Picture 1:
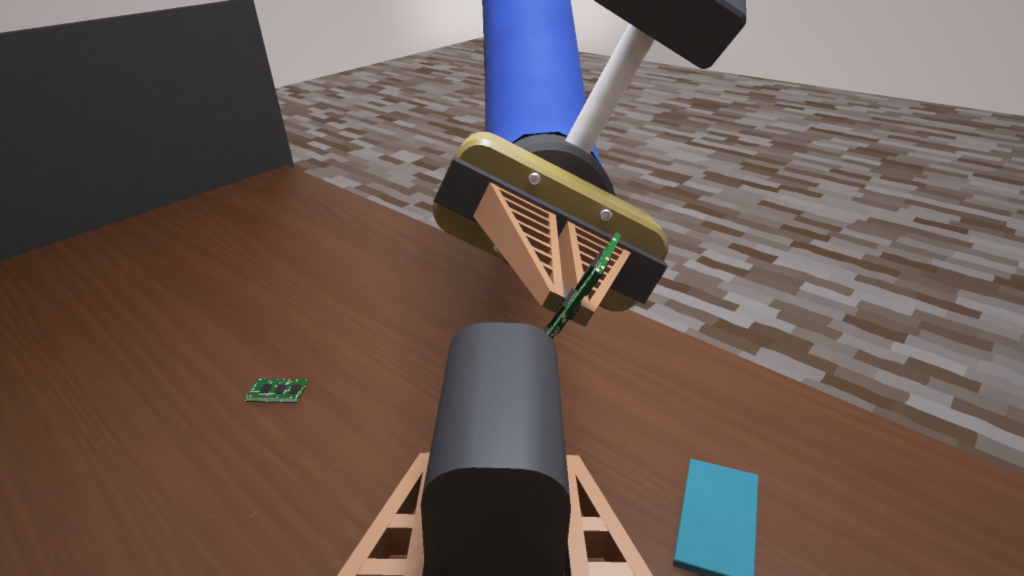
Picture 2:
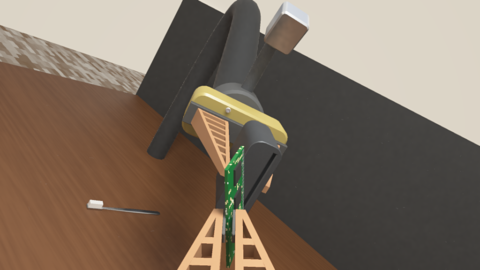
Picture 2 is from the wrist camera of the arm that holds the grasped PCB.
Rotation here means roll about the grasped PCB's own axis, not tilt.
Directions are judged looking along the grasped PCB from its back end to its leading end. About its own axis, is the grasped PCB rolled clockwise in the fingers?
No
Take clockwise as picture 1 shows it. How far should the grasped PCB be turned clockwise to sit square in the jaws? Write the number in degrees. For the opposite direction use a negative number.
-2.8
